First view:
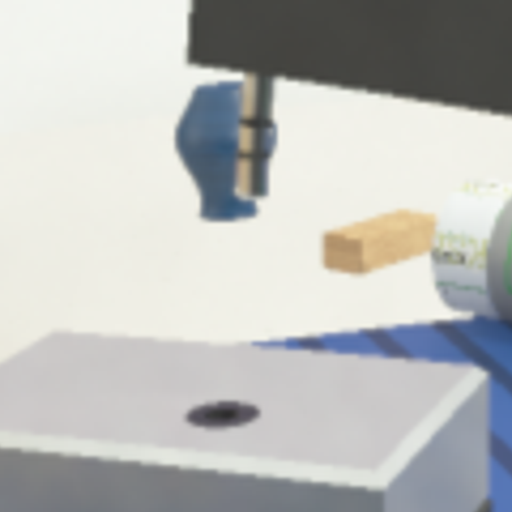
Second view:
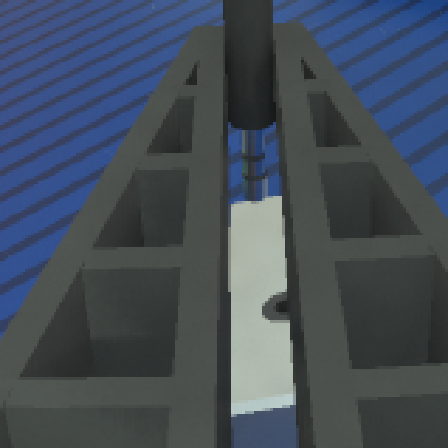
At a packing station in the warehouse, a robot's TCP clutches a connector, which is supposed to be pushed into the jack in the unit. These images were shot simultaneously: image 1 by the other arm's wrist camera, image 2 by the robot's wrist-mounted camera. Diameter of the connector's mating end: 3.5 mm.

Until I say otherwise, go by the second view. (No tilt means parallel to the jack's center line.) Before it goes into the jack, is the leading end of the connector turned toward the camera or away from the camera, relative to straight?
away

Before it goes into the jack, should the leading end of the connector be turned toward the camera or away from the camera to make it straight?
toward

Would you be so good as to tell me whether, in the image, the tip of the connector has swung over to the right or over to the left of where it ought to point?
It has swung 11° over to the left.

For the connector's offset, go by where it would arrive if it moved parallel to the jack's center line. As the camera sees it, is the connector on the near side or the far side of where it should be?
the near side

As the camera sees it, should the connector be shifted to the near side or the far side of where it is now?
the far side

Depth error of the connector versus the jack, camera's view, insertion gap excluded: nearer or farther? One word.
nearer
